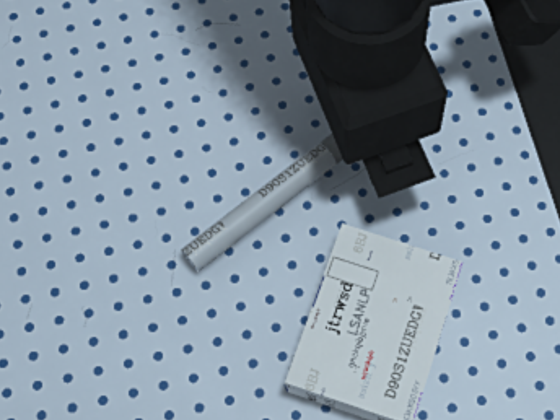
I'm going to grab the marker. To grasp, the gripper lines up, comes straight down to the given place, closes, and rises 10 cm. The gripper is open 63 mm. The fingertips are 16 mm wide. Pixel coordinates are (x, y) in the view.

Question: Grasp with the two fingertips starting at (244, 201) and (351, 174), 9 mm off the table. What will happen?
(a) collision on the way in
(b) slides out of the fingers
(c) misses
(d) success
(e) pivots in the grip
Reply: a
